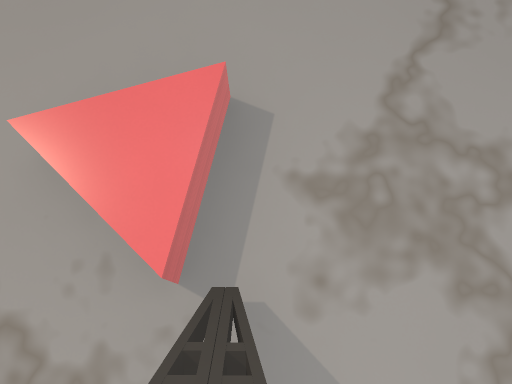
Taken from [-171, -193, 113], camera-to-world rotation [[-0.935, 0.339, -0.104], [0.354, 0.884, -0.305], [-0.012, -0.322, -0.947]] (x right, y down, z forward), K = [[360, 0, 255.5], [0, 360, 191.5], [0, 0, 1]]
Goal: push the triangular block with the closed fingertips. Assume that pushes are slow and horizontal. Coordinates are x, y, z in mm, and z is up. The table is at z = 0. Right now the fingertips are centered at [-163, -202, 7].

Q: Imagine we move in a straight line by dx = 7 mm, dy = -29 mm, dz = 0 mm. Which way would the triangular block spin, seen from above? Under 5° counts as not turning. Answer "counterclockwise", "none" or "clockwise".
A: clockwise
